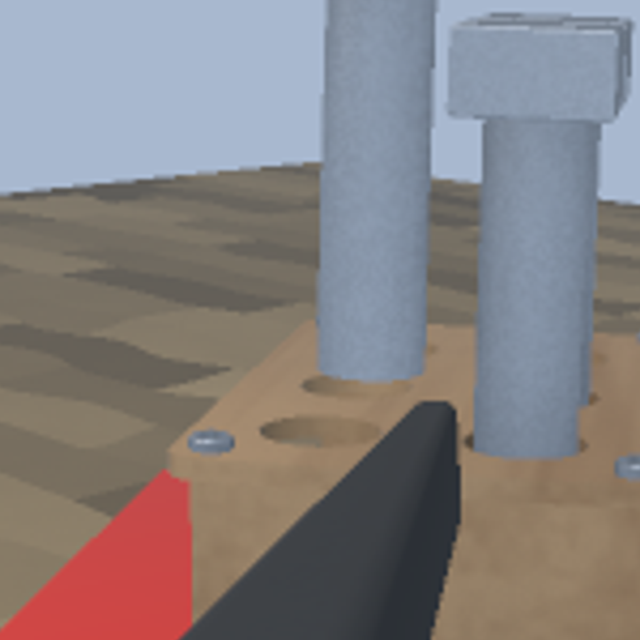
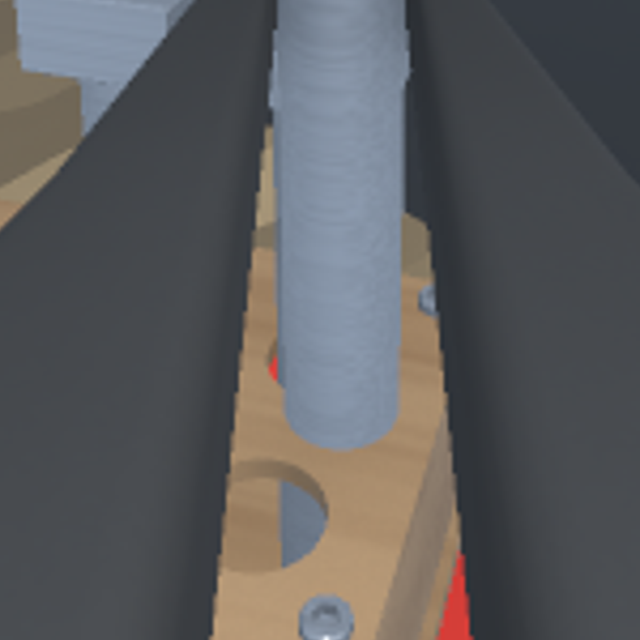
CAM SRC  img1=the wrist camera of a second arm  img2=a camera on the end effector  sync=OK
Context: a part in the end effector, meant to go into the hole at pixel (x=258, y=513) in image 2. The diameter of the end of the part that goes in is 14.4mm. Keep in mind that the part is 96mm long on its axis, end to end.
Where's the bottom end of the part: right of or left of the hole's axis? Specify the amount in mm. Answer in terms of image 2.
10.5 mm right

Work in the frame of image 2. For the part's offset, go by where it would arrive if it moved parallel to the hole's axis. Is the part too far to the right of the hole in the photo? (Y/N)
Y

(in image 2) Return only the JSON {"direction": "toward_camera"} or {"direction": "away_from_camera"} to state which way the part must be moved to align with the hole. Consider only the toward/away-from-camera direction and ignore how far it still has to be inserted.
{"direction": "toward_camera"}

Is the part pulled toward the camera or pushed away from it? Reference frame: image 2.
pushed
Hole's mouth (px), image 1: (320, 431)
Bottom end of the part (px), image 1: (371, 369)
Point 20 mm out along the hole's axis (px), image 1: (322, 290)
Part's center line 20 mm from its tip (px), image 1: (374, 221)
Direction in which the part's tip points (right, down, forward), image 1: [-0.05, 0.99, 0.15]
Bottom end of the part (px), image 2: (341, 405)
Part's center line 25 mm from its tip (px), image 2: (341, 233)
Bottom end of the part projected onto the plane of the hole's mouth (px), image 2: (341, 476)
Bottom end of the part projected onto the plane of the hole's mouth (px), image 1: (370, 449)
